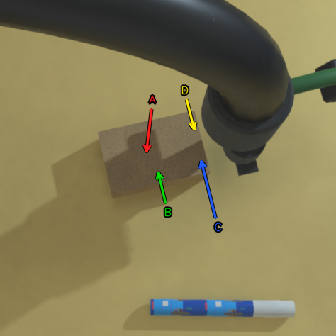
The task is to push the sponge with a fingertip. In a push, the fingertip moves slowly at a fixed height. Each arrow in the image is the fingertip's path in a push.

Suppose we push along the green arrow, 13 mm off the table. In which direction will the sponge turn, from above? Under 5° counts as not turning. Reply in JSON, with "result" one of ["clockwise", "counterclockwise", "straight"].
{"result": "straight"}
